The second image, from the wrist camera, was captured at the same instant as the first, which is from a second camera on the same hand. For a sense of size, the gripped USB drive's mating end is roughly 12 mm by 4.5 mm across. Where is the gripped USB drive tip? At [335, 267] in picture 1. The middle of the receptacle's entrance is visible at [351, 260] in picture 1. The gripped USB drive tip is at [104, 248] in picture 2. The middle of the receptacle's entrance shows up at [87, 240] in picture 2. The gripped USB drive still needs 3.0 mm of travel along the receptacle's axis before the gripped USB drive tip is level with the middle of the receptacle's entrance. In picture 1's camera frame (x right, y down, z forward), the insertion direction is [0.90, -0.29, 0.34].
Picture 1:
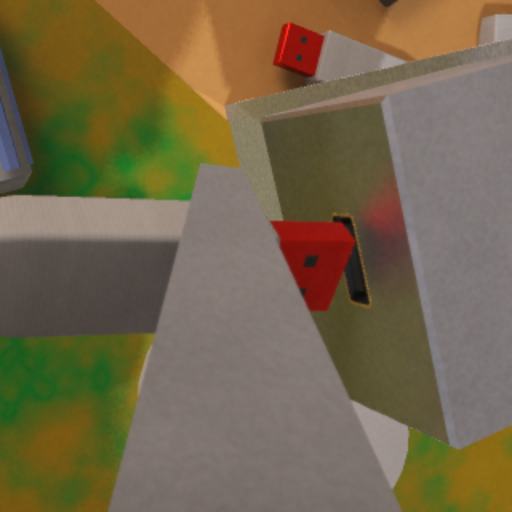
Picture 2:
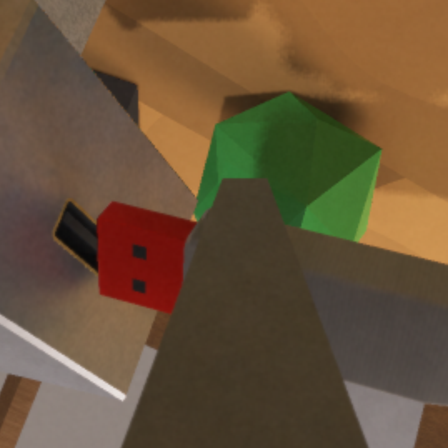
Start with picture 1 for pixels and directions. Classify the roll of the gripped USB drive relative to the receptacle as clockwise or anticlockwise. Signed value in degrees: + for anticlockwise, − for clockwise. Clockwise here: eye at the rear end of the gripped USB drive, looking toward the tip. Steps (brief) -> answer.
Across its tip, its midline runs from [321, 301] to [349, 230]
Matched to the receptacle, that would run from [333, 311] to [337, 223]
So it's rolled about 32° clockwise
So: -32
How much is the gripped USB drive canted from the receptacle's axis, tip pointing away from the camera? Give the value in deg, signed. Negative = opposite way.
4
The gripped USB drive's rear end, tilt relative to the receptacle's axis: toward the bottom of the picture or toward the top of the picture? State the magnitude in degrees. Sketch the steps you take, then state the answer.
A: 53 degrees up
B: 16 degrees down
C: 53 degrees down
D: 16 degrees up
Tip at [335, 267]
30 mm back along its center line: [121, 267]
If it were straight, that would be at [129, 338]
The difference has a component of 69.4 px toward the top of the picture
At about 8.18 px/mm, that's 69.4 / 8.18 = 8.5 mm
Its rear end leans asin(8.5 / 30) = 16° that way, so its tip points toward the bottom of the picture
So: D
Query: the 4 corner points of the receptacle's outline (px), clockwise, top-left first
[332, 215], [351, 217], [370, 305], [350, 300]
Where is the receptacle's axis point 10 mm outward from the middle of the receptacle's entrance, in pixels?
[288, 281]
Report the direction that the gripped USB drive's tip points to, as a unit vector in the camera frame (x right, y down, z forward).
[0.93, 0.00, 0.37]
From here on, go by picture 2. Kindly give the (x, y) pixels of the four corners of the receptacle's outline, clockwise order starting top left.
[68, 199], [118, 245], [105, 279], [53, 235]
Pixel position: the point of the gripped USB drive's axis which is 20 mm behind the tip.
[255, 287]
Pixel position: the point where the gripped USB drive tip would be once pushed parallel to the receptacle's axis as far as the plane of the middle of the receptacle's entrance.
[85, 245]
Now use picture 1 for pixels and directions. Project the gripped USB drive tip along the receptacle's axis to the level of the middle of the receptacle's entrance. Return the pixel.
[353, 260]
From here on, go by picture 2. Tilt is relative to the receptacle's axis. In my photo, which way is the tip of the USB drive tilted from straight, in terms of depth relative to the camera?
Toward the camera
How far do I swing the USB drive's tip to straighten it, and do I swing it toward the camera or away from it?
16°, away from the camera
